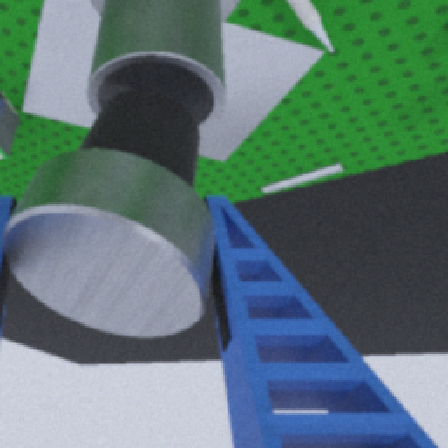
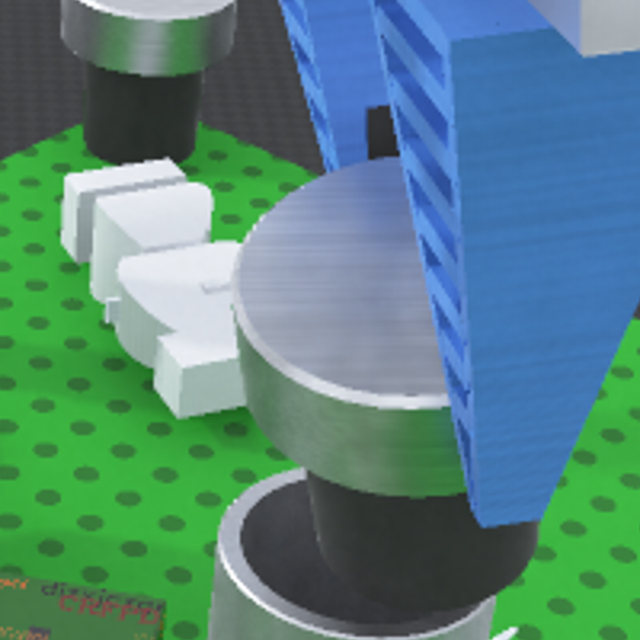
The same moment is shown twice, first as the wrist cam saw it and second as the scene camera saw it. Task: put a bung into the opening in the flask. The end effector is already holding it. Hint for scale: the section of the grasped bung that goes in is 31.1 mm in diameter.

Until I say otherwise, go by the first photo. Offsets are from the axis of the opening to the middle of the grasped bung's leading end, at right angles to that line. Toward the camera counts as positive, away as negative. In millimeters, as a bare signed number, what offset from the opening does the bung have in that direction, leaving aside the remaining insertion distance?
-8.3

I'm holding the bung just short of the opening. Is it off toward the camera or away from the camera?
It's off away from the camera.

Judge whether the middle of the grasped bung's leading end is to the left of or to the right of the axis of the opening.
left

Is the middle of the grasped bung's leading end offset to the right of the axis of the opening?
no

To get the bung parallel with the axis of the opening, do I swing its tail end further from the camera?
yes

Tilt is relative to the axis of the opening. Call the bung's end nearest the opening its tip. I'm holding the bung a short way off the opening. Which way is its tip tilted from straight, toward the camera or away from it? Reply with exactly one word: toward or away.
away

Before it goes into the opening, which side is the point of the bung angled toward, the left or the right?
It's angled toward the right.

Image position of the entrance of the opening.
[154, 102]

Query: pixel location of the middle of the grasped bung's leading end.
[147, 132]

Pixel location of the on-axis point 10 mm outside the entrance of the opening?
[152, 132]

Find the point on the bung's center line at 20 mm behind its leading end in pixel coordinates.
[129, 185]

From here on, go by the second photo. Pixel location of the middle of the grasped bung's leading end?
[427, 525]

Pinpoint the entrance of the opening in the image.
[359, 546]

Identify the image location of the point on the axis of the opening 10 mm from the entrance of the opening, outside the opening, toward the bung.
[367, 485]

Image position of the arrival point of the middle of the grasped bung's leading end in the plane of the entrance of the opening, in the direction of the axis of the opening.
[423, 550]

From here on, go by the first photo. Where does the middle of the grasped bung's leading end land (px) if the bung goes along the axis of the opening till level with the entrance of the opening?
[148, 120]
